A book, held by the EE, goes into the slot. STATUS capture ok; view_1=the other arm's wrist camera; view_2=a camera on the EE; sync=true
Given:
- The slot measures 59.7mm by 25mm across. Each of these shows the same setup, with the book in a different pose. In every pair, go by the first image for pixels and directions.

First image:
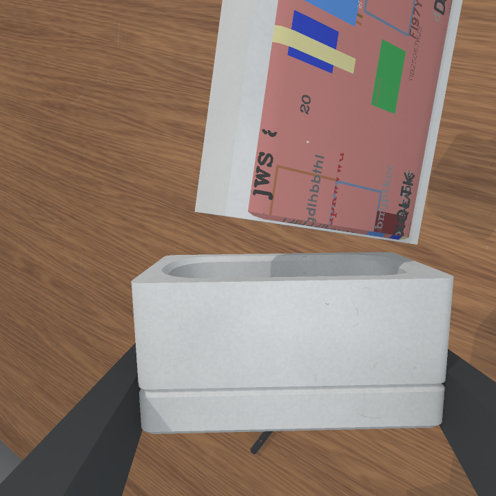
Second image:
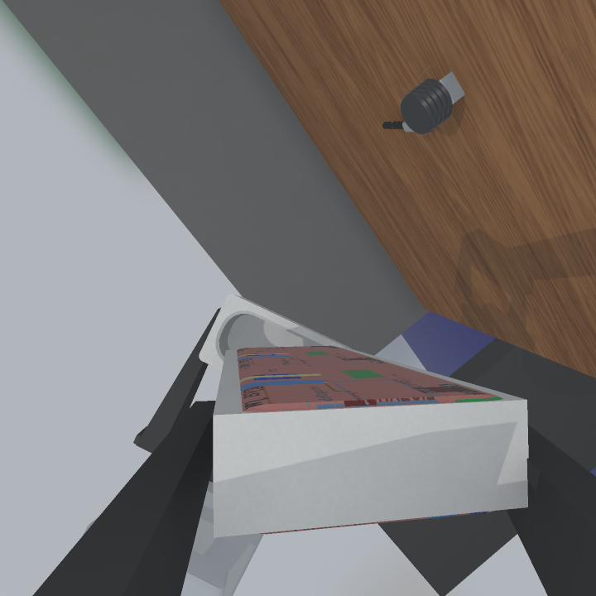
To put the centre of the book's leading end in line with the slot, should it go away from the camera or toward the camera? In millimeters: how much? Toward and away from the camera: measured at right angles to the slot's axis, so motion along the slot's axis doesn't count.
away, 1 mm
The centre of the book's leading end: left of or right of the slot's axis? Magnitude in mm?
right, 7 mm
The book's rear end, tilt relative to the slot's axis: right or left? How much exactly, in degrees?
right, 8 deg
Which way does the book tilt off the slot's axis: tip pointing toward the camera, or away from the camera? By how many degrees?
toward, 5 deg

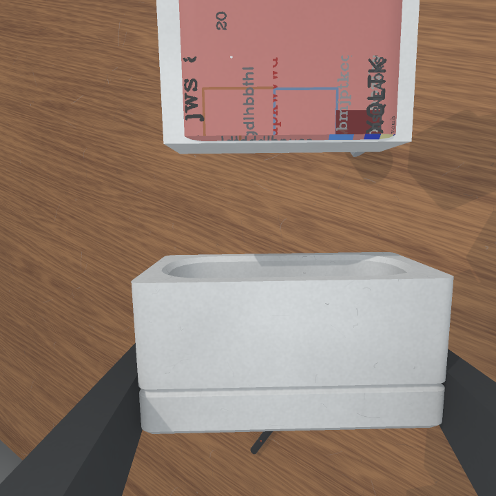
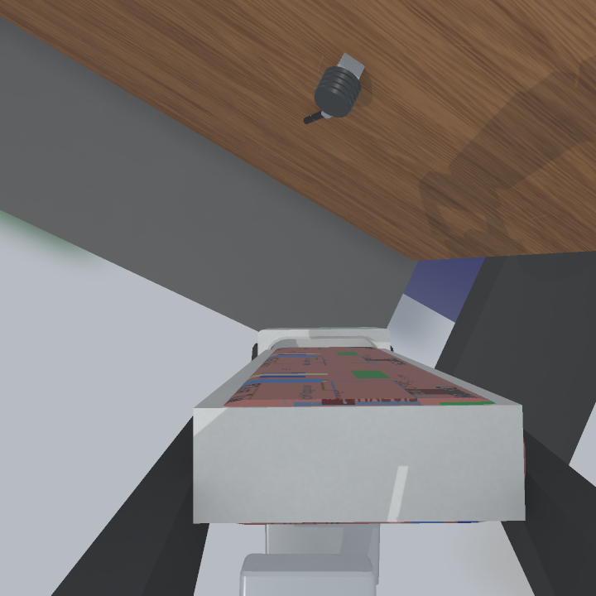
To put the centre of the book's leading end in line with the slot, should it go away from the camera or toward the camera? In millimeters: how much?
0 mm
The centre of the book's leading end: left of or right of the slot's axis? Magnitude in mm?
0 mm
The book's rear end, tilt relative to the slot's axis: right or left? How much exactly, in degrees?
0 deg
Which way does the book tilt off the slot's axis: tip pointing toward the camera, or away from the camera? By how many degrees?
0 deg

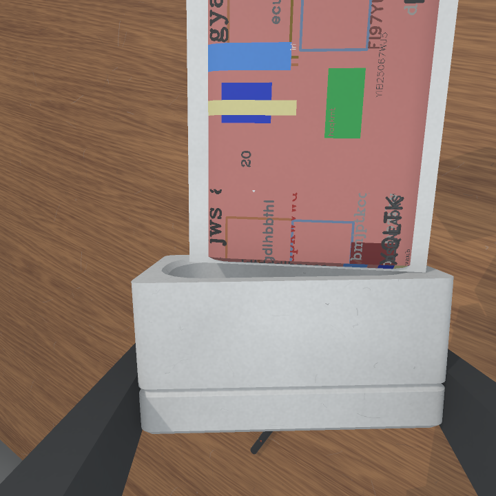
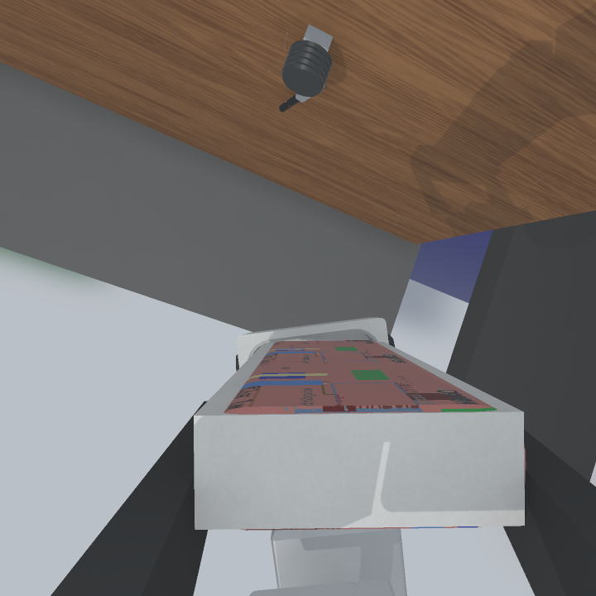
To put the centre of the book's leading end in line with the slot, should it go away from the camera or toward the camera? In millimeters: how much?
toward, 1 mm
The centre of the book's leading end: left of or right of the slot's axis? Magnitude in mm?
right, 5 mm
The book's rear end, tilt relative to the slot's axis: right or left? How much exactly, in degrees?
right, 2 deg
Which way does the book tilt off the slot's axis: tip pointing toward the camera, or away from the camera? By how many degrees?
away, 2 deg

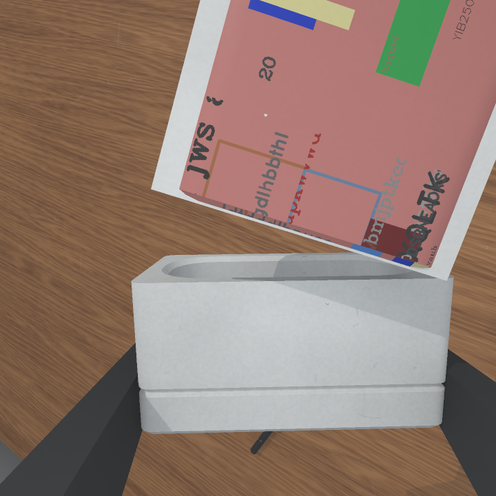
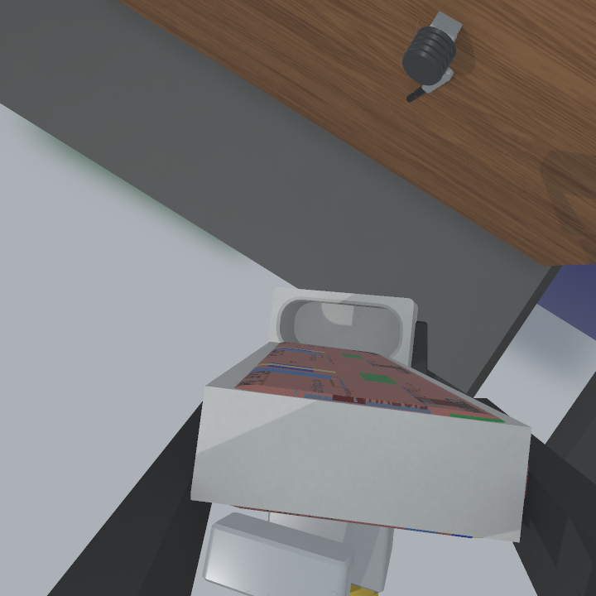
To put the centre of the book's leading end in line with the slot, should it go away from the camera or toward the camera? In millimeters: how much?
away, 19 mm
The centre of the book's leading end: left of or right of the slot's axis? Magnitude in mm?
right, 3 mm
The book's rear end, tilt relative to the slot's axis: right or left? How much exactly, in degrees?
right, 18 deg
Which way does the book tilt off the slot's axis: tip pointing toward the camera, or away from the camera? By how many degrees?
toward, 2 deg

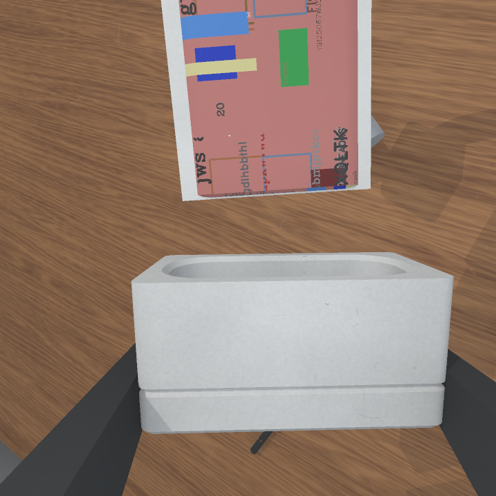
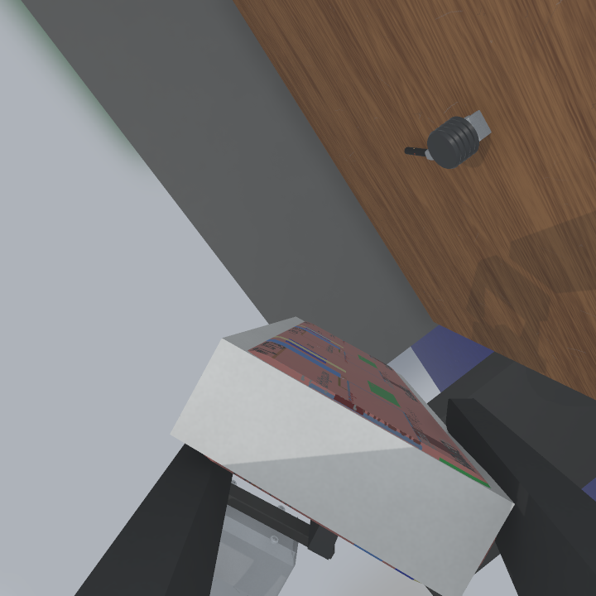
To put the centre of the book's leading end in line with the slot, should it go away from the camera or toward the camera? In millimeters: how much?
toward, 23 mm
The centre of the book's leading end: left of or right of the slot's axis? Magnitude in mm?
left, 3 mm
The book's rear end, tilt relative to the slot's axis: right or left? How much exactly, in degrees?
left, 3 deg
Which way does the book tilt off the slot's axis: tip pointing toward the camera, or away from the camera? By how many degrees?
away, 3 deg

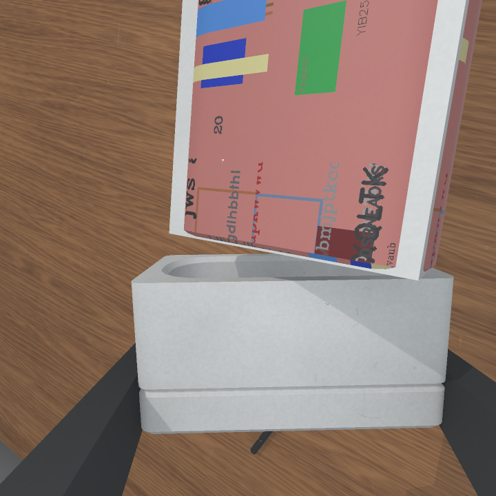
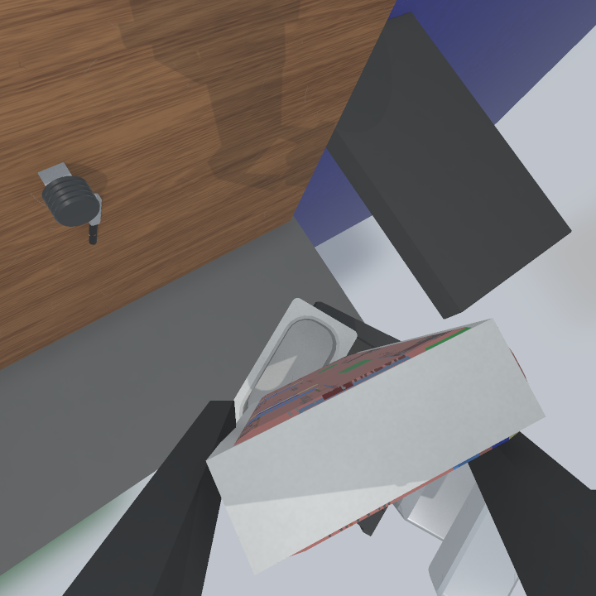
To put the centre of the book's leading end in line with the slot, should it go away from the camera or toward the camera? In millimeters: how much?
away, 14 mm
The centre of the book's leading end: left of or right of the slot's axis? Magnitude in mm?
right, 1 mm
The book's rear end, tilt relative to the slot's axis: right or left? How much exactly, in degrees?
right, 6 deg
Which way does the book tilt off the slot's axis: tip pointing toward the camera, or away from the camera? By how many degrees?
toward, 1 deg
